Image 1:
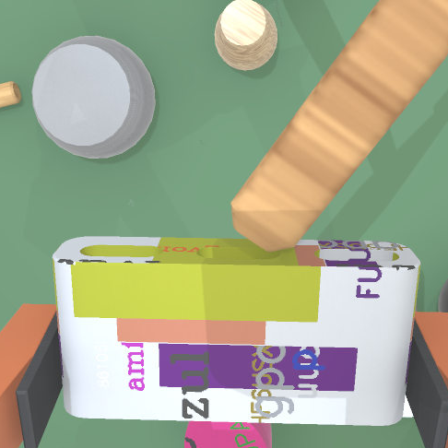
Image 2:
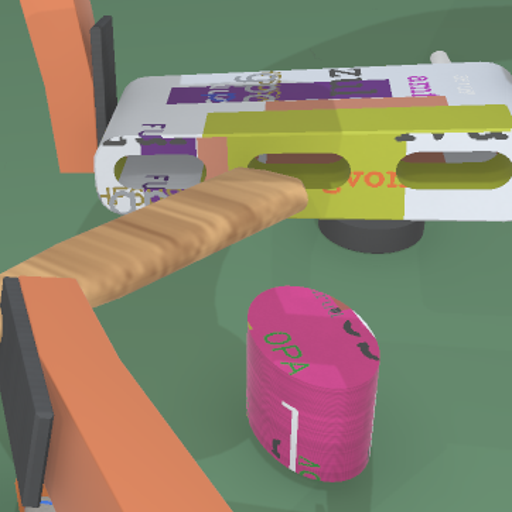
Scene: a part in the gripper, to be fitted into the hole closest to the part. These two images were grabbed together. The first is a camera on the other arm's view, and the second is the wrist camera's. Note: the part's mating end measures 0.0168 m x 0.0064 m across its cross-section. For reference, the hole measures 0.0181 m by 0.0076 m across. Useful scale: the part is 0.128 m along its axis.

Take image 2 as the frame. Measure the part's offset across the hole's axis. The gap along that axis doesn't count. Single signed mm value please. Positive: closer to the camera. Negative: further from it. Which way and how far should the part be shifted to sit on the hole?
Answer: 1

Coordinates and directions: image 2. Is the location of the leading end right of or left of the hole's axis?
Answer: Left

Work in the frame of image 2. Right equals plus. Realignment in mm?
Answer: 3 mm
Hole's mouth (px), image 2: (297, 171)
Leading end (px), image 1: (252, 238)
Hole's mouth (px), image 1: (238, 252)
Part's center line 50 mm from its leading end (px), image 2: (92, 267)
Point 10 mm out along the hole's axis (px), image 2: (297, 193)
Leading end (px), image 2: (280, 183)
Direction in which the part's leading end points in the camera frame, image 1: [-0.56, 0.75, 0.35]
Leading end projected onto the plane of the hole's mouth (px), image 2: (280, 176)
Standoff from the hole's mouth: 3 mm
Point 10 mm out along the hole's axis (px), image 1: (239, 208)

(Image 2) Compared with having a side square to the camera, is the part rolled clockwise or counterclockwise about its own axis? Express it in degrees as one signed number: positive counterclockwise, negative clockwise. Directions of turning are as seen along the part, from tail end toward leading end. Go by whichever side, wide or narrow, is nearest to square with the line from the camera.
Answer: -35
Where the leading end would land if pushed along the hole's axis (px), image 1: (251, 251)
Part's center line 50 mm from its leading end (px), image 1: (405, 38)
